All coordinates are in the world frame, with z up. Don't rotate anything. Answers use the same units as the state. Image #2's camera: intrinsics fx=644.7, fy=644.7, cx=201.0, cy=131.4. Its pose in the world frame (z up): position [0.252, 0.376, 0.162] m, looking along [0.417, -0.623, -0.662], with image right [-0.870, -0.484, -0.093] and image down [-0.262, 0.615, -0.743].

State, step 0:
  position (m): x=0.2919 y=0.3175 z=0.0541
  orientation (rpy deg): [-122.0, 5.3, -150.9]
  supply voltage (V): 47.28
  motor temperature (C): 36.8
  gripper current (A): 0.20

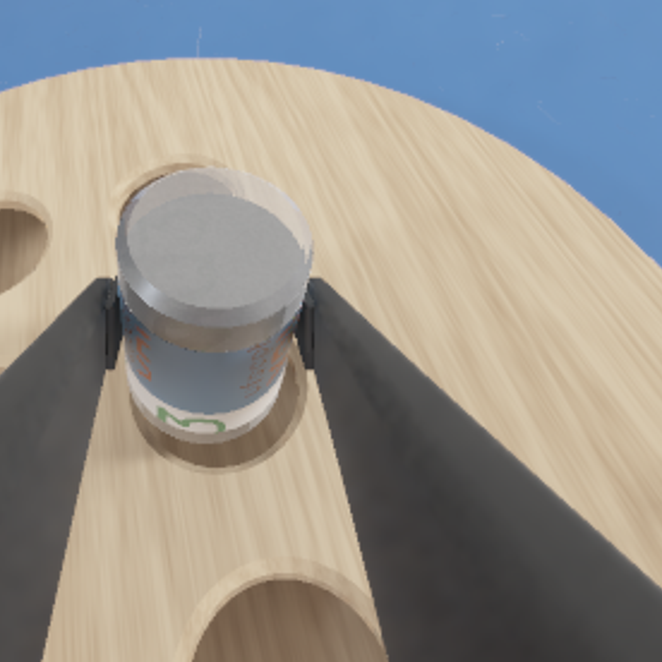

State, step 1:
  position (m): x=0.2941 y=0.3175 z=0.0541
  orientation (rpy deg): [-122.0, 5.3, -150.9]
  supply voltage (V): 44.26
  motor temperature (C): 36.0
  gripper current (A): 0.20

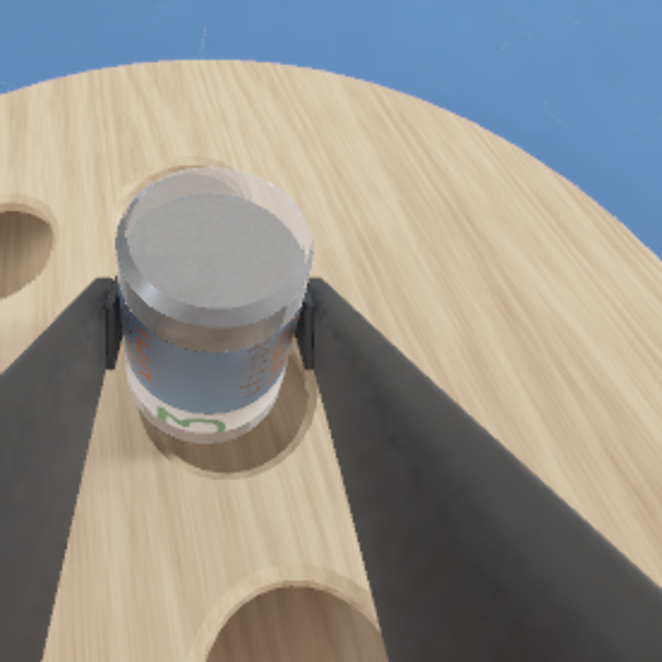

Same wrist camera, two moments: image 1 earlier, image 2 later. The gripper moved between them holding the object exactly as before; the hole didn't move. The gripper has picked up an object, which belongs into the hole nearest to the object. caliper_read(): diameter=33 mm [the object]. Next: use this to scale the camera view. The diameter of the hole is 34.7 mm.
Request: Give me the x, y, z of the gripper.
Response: x=0.2941 y=0.3175 z=0.0541
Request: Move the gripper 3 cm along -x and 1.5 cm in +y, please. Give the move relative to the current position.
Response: x=-0.0300 y=0.0150 z=0.0000
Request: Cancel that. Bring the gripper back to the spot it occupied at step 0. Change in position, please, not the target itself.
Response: x=-0.0022 y=0.0000 z=0.0000
